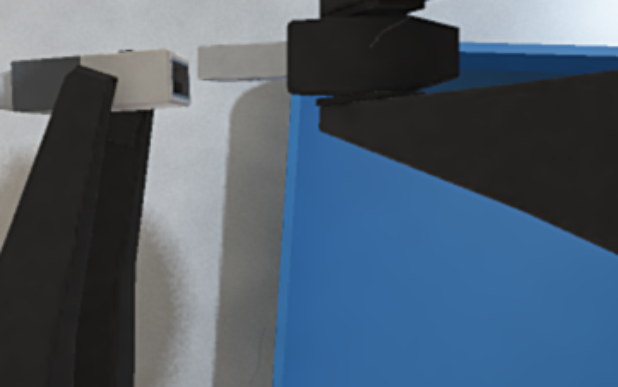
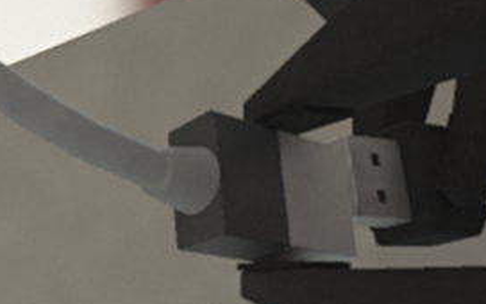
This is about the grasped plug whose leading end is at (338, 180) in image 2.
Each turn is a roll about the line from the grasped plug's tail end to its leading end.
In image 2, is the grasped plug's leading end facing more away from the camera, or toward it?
toward
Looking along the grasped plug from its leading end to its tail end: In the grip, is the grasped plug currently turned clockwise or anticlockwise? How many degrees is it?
clockwise, 3°
